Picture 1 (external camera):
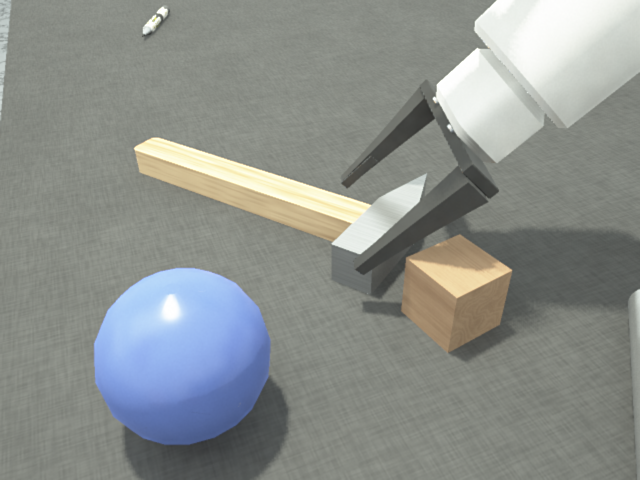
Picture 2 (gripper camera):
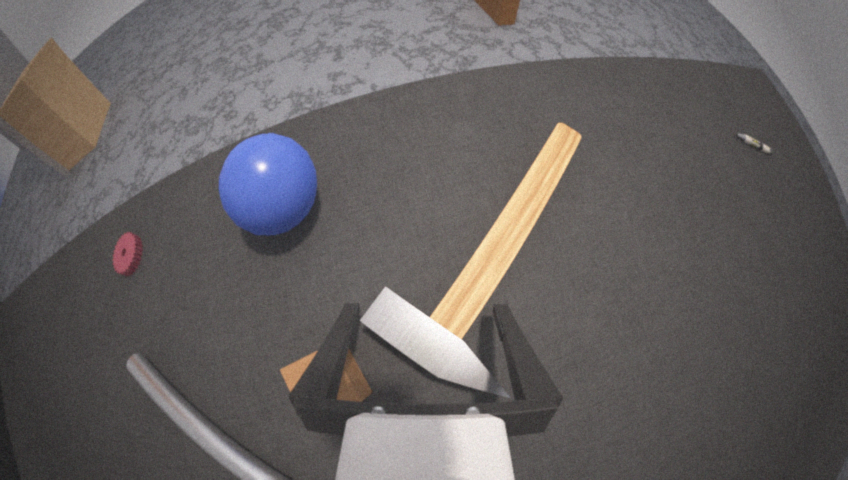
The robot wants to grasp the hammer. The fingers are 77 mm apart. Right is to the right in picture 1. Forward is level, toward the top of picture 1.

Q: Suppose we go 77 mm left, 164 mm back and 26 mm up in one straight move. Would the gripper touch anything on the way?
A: Yes
